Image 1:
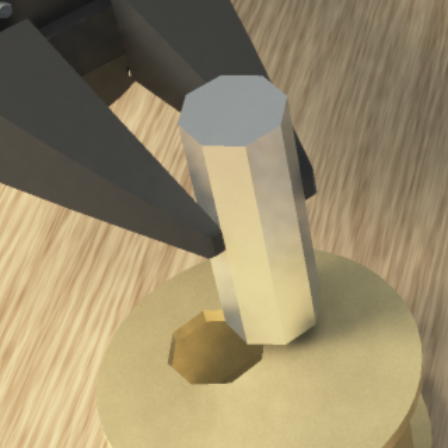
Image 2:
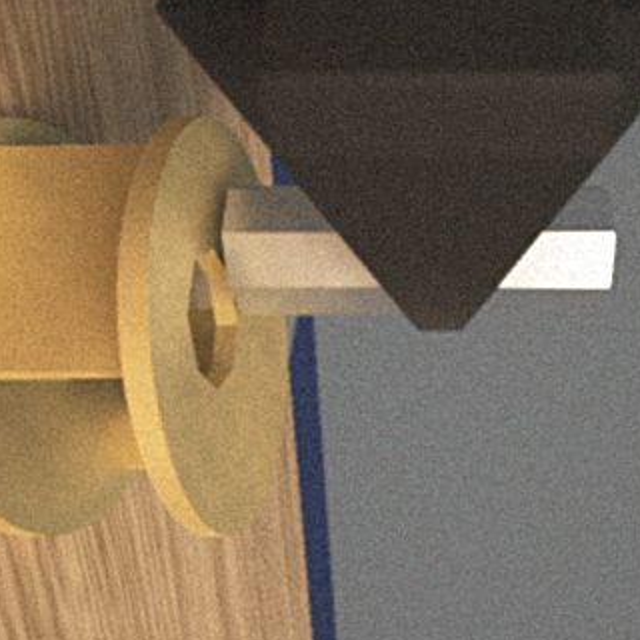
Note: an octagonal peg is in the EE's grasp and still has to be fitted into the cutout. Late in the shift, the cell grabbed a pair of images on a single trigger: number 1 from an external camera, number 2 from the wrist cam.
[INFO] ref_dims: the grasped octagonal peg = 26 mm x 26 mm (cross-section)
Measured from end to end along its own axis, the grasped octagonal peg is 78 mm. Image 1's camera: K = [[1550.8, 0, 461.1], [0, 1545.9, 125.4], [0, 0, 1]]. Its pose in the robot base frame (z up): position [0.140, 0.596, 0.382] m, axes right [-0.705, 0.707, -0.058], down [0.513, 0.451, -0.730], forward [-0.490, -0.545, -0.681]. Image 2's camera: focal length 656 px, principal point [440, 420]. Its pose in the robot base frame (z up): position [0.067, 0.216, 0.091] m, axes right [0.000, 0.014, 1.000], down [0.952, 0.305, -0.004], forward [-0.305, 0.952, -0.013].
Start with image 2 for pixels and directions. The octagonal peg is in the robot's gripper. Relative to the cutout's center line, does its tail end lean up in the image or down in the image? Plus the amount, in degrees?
0°
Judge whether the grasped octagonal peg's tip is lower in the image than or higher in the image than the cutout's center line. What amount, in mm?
14.4 mm higher
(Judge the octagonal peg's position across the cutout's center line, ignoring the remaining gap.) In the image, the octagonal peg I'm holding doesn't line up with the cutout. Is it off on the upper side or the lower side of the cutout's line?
upper
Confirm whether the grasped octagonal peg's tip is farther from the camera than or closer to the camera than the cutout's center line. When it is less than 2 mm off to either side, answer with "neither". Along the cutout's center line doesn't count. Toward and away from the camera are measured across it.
farther
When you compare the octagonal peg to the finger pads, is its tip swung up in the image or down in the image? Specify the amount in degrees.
0°
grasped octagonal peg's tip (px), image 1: [273, 308]
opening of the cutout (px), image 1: [216, 346]
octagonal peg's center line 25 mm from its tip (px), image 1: [261, 249]
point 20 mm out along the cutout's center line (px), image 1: [204, 299]
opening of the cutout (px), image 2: [214, 320]
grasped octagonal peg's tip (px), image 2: [243, 250]
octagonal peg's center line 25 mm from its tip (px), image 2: [357, 250]
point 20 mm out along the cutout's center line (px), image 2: [312, 319]
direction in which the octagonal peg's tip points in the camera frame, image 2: [-1.00, 0.00, 0.00]
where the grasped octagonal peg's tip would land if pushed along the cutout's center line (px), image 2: [229, 250]
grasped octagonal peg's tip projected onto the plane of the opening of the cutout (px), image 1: [275, 315]
